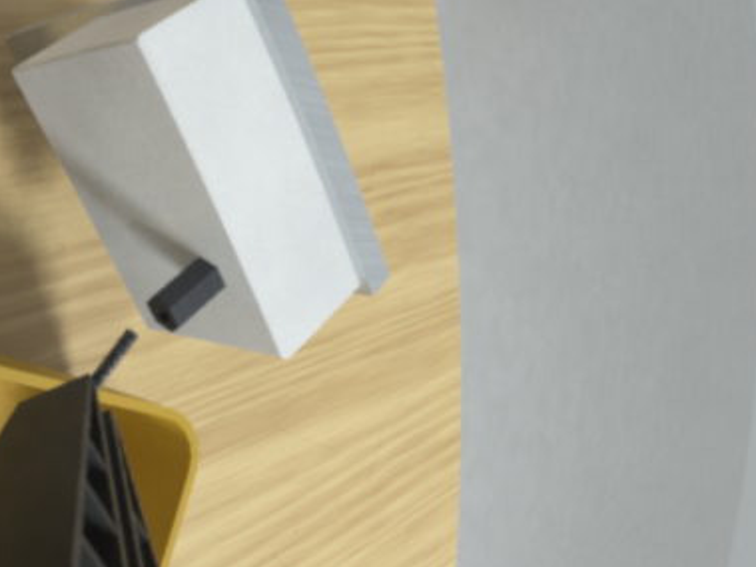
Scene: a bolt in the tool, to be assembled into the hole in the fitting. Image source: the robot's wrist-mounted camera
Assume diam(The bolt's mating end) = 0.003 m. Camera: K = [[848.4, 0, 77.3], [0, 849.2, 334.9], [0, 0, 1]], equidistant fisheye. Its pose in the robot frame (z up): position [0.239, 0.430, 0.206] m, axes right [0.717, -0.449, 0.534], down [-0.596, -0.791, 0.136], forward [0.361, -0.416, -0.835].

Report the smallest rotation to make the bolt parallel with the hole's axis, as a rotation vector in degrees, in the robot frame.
[0, -1, -13]
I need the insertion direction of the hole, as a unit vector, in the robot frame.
[1.00, 0.00, 0.00]
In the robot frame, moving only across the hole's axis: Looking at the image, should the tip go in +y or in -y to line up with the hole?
-y
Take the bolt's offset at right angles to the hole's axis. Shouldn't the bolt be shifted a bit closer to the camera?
No
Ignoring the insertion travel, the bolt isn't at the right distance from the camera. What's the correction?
Move it farther from the camera.
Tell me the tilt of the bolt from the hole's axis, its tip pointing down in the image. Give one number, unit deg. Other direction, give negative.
-12
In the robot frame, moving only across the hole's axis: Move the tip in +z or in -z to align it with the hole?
-z
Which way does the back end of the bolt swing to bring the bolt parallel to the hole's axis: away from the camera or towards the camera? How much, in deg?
towards, 6 degrees
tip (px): (132, 332)
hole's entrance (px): (162, 315)
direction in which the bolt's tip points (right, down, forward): [0.59, -0.76, 0.27]
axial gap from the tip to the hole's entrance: 9 mm
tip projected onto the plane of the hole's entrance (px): (166, 304)
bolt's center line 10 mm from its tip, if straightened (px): (94, 365)
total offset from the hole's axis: 4 mm
